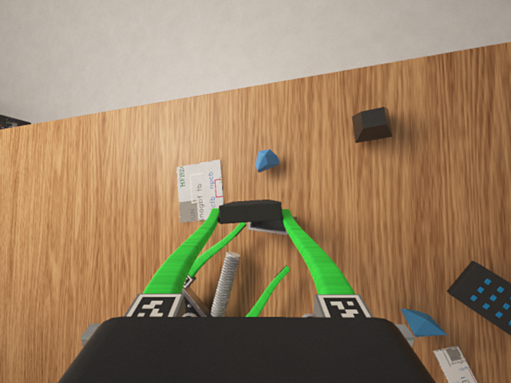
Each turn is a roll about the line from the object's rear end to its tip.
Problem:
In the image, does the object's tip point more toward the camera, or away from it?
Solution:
Away
